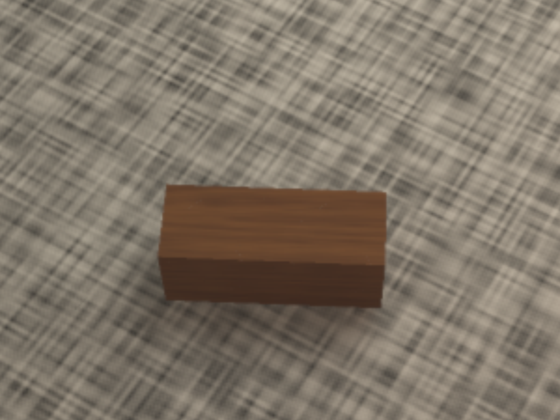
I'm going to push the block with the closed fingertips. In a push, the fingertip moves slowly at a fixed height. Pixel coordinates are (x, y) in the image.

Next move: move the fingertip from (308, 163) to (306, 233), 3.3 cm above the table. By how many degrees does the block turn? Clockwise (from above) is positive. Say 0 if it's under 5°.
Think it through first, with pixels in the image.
In the image, it goes mostly down.
The center of mass is at (274, 246). Projected to the push's height, it's at (274, 238).
The push's line passes right of the center of mass.
Pushing down, right of the center of mass, turns it clockwise.
Answer: 25
